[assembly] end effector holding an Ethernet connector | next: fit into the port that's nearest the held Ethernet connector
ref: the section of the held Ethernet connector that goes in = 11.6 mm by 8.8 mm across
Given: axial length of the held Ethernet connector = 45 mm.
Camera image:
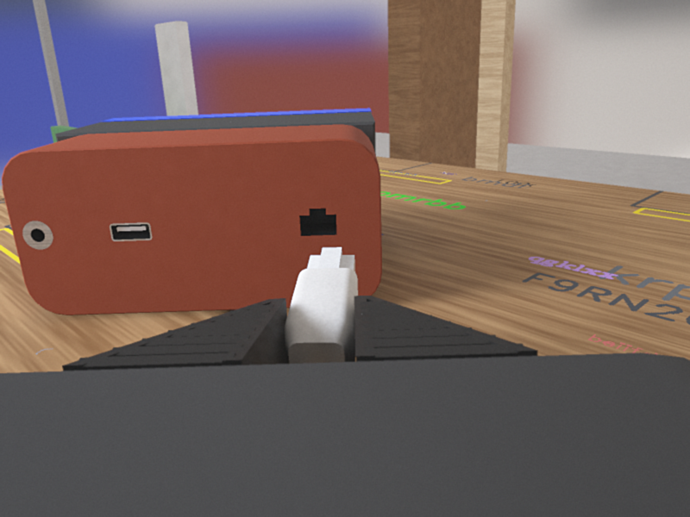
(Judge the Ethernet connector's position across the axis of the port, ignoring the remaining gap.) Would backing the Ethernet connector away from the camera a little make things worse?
No
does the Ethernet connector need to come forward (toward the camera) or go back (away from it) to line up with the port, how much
back, 0.8 mm
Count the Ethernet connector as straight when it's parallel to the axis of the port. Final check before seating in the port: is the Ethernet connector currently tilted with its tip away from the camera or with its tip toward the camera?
It is tilted with its tip 6° toward the camera.
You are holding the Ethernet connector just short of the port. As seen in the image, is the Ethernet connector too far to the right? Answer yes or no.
Yes
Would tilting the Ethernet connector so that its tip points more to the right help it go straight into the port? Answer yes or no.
no
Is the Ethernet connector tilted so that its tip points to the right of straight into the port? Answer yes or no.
yes
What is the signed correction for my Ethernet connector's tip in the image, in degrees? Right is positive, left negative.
-2°
